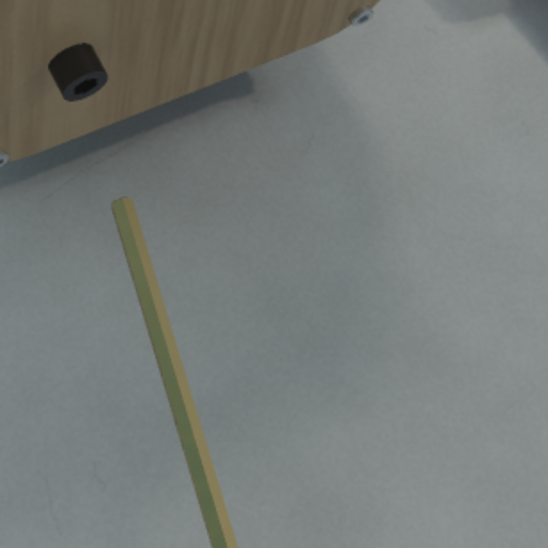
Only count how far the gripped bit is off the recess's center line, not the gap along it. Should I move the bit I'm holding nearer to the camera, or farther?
I should move it nearer.
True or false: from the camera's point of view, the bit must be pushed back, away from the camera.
False
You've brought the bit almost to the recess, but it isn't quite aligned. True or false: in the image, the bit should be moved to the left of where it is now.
False
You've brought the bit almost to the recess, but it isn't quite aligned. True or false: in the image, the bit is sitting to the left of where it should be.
True
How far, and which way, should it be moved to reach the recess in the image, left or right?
3.2 mm right
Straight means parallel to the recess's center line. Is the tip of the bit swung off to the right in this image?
Yes.
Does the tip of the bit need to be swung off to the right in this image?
No.
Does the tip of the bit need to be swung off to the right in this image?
No.
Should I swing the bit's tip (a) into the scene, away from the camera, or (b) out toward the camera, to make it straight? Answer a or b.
b
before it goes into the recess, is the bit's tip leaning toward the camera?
no
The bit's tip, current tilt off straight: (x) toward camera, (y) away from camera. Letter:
y
